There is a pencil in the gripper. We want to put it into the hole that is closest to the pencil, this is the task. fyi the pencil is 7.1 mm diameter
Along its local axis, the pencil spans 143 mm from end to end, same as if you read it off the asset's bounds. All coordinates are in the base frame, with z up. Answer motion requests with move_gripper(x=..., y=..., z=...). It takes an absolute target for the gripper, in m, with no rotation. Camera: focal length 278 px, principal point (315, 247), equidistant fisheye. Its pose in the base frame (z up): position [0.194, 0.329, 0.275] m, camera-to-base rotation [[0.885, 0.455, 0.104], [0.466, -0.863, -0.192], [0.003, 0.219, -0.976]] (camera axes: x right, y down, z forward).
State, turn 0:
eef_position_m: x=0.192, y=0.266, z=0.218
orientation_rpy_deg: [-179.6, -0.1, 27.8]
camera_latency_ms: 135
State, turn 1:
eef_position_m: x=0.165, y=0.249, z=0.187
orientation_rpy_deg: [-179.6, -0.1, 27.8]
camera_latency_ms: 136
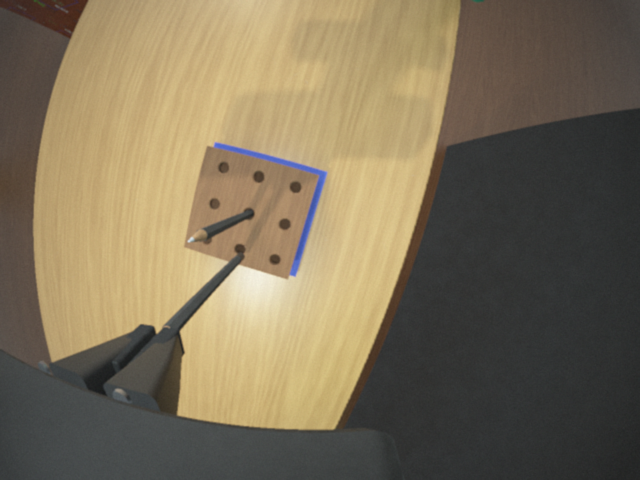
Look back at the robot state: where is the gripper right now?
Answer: x=0.165, y=0.249, z=0.187

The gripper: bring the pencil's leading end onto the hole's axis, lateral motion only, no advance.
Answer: move_gripper(x=0.160, y=0.250, z=0.187)
